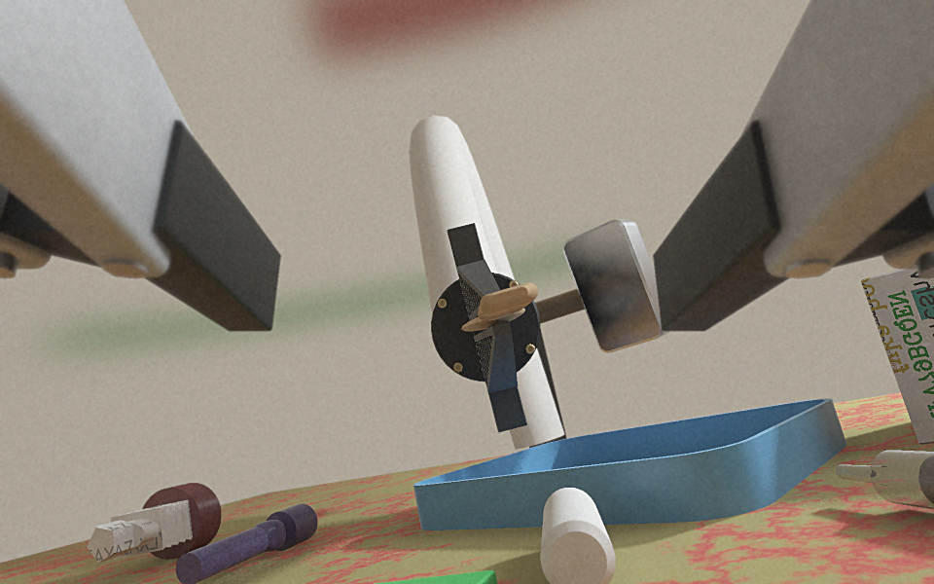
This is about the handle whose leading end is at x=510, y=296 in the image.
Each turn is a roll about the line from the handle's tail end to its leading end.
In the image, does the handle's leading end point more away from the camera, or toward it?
Toward
